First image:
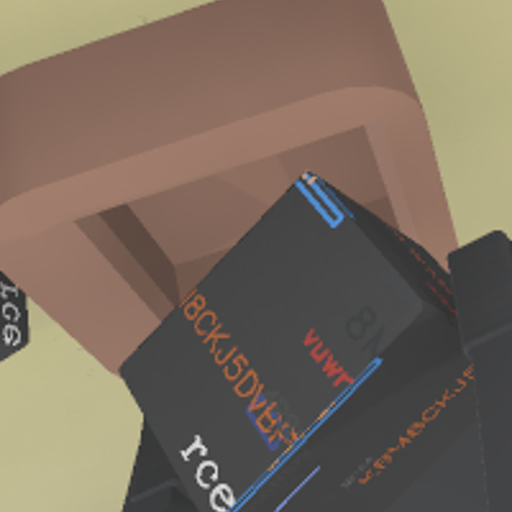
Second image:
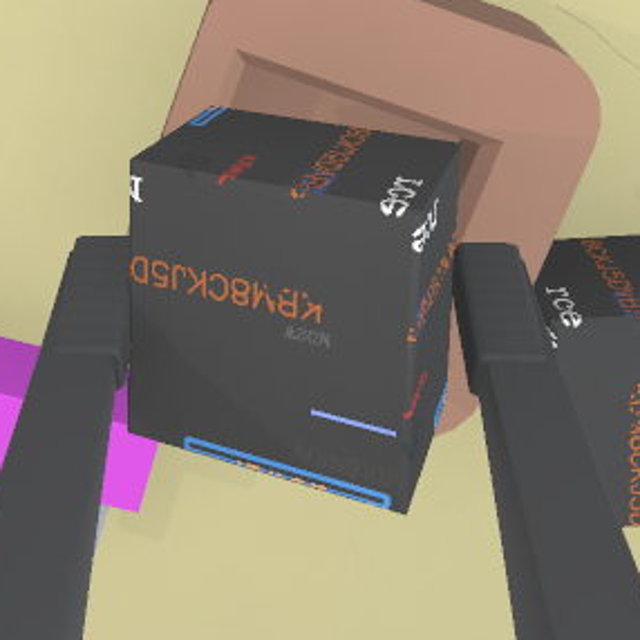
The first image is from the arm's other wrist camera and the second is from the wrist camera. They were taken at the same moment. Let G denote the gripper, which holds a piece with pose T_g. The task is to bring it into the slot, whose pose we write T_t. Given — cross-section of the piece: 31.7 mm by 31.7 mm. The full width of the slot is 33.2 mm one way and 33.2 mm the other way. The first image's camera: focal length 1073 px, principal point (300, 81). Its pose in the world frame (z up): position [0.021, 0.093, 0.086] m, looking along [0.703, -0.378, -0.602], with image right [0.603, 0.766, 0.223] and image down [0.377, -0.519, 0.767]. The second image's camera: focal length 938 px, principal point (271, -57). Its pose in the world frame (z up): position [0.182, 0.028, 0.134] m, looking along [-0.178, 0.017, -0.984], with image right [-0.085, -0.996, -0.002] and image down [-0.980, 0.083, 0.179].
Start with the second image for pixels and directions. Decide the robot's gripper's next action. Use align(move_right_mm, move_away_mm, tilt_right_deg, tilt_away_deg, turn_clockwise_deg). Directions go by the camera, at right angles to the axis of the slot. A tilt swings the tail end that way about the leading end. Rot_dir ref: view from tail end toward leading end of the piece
align(-0.5, 0.9, 21, 6, 19)
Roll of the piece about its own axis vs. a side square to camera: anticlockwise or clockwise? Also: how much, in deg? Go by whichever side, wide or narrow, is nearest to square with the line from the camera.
32° anticlockwise
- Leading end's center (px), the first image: (281, 300)
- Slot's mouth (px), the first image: (266, 242)
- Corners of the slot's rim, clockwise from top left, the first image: (95, 223), (366, 134), (409, 257), (185, 330)
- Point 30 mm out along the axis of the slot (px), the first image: (321, 473)
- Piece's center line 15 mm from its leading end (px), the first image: (348, 390)
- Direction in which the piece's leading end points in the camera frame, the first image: [-0.53, -0.56, 0.64]
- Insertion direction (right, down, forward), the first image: [-0.22, -0.77, 0.60]
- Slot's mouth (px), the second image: (321, 221)
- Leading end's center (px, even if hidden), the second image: (327, 244)
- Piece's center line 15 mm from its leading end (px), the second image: (285, 301)
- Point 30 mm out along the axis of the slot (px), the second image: (335, 360)
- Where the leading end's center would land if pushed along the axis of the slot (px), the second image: (324, 215)
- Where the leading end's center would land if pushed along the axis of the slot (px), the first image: (268, 245)
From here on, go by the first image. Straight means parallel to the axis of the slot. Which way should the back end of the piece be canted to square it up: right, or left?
It should be canted left.
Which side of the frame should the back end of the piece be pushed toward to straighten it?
Left
